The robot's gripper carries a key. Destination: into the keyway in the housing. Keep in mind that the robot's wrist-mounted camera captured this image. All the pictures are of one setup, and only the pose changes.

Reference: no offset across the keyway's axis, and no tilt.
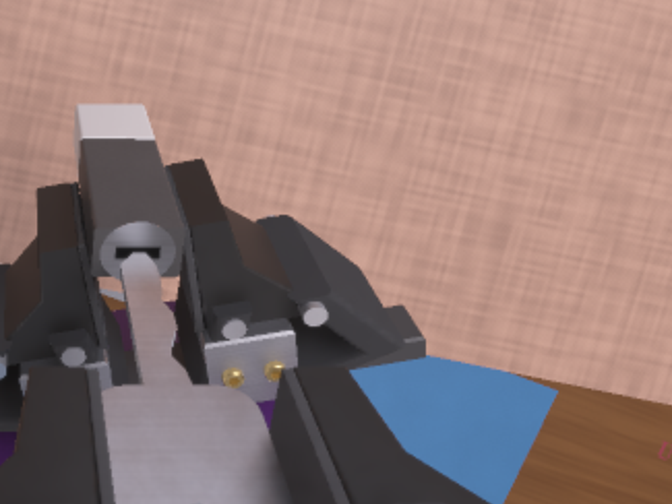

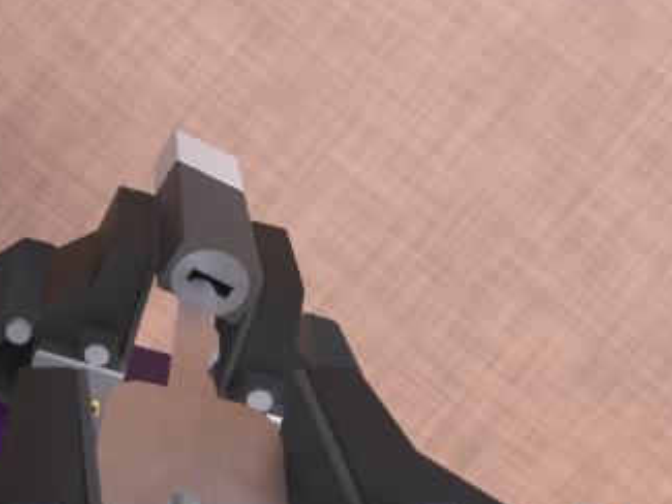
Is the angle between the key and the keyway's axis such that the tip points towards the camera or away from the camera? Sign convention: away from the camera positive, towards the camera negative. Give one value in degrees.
4

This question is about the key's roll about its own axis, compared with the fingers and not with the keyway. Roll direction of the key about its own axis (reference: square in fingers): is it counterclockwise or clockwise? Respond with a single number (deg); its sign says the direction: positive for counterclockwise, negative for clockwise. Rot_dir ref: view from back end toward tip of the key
-1

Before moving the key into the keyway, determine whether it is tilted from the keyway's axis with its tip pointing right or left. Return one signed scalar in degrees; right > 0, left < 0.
6

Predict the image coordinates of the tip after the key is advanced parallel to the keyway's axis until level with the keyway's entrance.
[201, 283]

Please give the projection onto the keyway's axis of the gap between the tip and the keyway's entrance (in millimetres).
0.3 mm

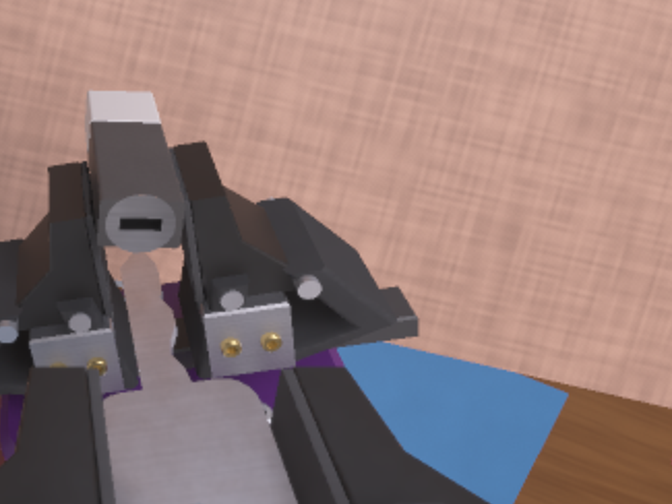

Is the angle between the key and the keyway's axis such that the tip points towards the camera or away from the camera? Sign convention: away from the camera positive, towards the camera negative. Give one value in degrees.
-1

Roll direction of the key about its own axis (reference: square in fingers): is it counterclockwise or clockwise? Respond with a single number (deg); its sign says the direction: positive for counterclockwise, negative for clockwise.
11

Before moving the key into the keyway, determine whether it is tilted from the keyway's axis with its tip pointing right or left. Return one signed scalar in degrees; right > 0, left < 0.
-2

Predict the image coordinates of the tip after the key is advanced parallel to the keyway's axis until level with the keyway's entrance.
[132, 219]

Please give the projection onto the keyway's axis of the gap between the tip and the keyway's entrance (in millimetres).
10.6 mm

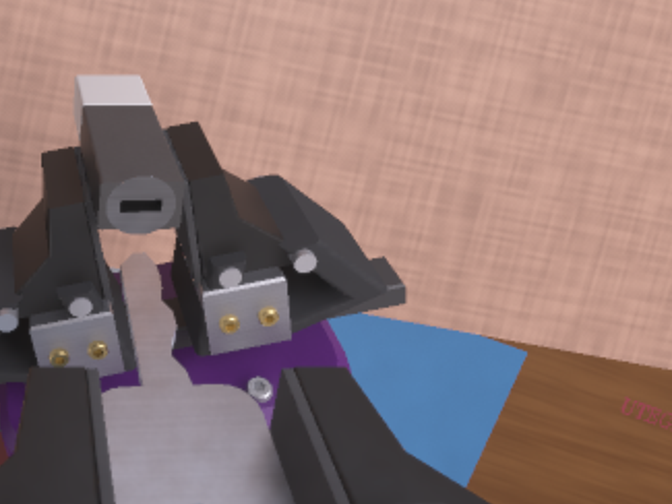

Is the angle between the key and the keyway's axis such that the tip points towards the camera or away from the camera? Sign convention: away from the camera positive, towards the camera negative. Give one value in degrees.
1

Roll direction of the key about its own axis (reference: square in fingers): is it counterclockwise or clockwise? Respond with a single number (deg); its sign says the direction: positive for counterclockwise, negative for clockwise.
2

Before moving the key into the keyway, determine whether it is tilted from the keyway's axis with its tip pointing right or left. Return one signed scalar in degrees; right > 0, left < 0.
2

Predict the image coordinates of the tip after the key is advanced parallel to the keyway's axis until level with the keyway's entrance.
[127, 215]

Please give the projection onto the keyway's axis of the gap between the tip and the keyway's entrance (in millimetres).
11.5 mm

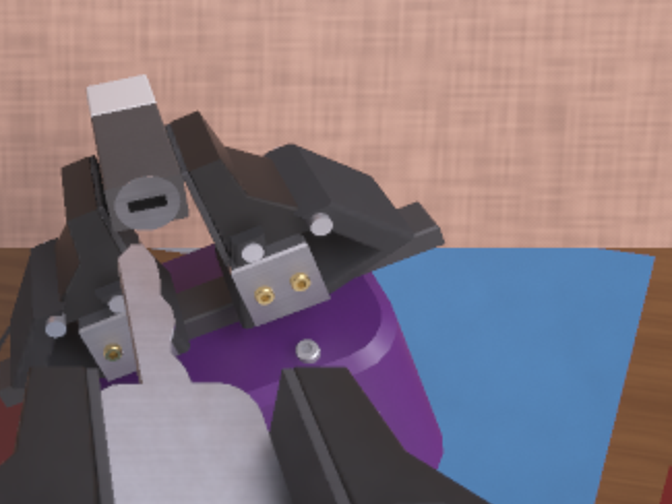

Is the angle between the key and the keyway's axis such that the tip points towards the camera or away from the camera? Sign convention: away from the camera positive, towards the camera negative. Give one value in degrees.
-3

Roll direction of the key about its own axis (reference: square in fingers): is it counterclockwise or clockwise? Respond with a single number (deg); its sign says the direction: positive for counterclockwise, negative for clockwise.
0

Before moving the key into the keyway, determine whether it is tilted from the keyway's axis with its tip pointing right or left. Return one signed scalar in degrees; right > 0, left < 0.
0

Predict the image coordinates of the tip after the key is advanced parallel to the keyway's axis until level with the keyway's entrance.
[121, 181]

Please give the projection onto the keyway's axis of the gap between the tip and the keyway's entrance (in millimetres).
20.0 mm

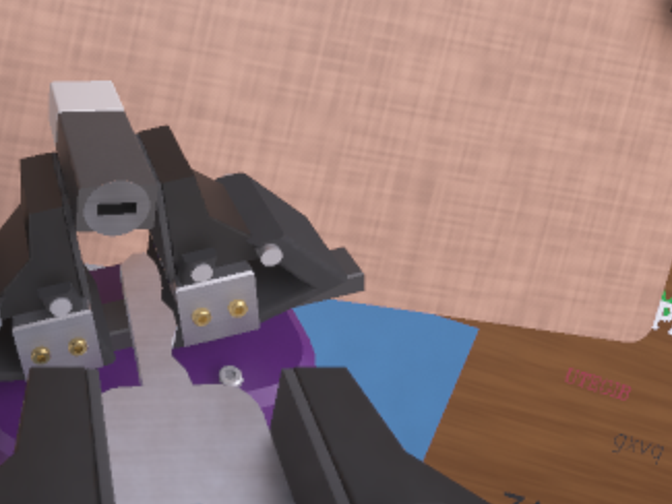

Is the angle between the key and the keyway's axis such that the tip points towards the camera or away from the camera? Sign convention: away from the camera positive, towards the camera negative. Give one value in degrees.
2

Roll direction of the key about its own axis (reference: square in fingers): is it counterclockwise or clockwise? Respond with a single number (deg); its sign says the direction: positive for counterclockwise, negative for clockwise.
2

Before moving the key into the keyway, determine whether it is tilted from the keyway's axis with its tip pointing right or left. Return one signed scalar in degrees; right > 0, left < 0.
5

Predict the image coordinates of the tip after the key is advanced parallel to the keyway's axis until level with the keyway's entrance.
[117, 196]

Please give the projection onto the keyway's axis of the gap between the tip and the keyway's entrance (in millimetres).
17.3 mm

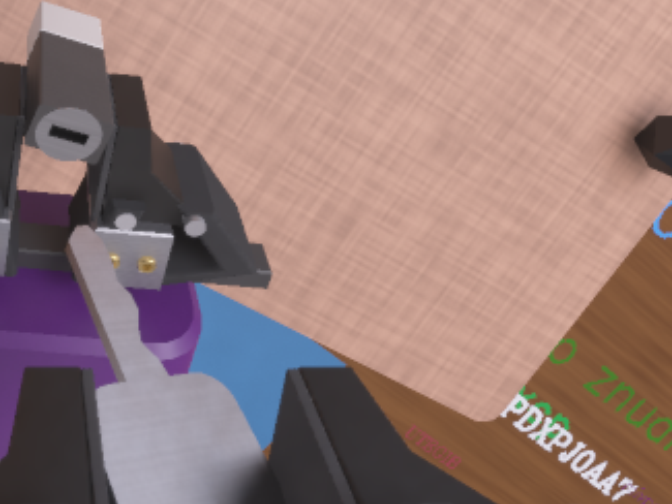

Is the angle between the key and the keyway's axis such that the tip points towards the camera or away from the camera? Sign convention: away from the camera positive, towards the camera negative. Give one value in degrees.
-8

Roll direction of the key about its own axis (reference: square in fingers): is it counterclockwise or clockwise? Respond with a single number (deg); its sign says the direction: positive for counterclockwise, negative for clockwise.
-15

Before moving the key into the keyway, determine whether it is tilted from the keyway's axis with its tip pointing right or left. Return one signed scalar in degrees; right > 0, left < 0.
-17

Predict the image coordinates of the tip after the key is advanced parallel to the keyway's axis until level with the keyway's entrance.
[74, 136]

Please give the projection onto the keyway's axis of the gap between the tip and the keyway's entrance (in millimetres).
25.3 mm

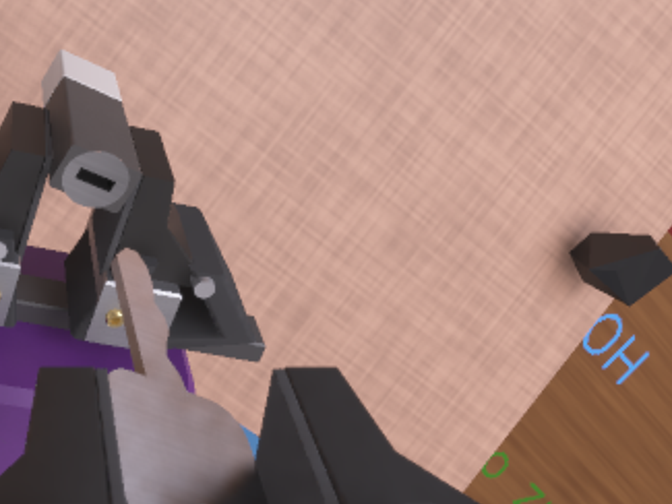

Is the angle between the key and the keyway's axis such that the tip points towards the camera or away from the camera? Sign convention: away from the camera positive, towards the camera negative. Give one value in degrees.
-2

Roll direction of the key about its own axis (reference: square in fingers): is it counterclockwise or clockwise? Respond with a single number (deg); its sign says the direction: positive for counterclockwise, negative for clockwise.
-28

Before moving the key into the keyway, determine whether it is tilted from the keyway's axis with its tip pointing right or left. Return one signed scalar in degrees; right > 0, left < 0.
-2

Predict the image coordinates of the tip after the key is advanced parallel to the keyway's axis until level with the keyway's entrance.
[114, 186]

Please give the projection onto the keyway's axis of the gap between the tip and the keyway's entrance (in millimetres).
19.7 mm
